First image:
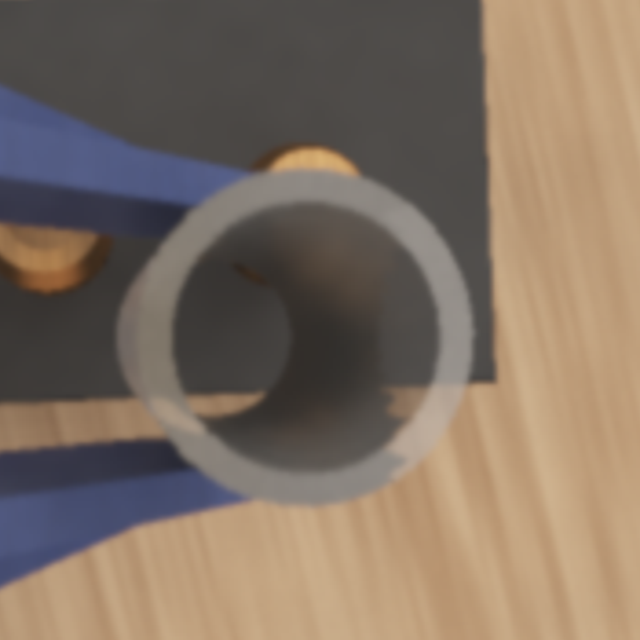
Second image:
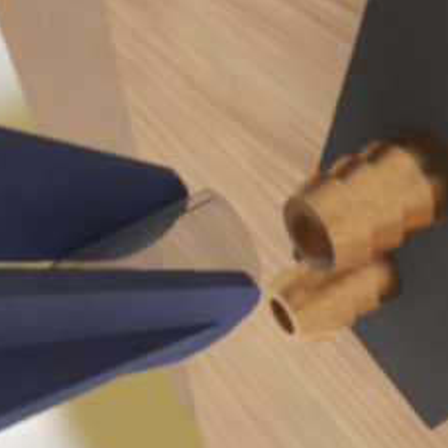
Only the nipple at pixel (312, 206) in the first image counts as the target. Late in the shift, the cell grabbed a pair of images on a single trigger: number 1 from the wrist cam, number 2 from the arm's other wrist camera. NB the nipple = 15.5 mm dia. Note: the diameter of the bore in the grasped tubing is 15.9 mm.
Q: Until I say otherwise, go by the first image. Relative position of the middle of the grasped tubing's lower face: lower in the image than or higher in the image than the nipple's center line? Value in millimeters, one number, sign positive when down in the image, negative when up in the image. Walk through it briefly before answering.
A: Leading end at [213, 337], nipple at [312, 206]
Gap along the axis ≈ 3.3 mm
Pushed straight on, it lands at [210, 337]
Its miss has a component of 131.5 px down in the image
Scale that way ≈ 9.46 px/mm
Offset = 131.5 / 9.46 = 13.9 mm
Answer: +13.9
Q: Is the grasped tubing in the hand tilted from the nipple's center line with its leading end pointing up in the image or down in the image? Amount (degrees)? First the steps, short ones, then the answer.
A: Leading end at [213, 337]
50 mm back along its center line: [306, 337]
If it were straight, that would be at [306, 337]
The difference has a component of 0.0 px up in the image
At about 17.13 px/mm, that's 0.0 / 17.13 = 0.0 mm
Its back end leans asin(0.0 / 50) = 0° that way
Answer: 0°
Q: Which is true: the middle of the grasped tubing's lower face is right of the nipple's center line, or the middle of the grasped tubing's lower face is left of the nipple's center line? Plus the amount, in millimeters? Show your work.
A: Leading end at [213, 337], nipple at [312, 206]
Gap along the axis ≈ 3.3 mm
Pushed straight on, it lands at [210, 337]
Its miss has a component of 102.4 px left
Scale that way ≈ 9.36 px/mm
Offset = 102.4 / 9.36 = 10.9 mm
Answer: 10.9 mm left
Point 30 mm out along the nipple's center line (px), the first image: [386, 163]
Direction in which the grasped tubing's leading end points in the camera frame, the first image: [-0.10, 0.00, 0.99]
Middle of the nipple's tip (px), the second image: [281, 316]
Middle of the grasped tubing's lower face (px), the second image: [230, 238]
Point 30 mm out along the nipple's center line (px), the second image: [139, 397]
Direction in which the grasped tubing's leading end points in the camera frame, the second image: [0.87, -0.45, 0.22]
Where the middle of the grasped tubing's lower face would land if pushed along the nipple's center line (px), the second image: [246, 230]
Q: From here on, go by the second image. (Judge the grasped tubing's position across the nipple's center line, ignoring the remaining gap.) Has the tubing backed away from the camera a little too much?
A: No
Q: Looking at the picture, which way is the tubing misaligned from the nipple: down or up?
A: Up
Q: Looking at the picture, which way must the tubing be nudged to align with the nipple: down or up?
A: Down
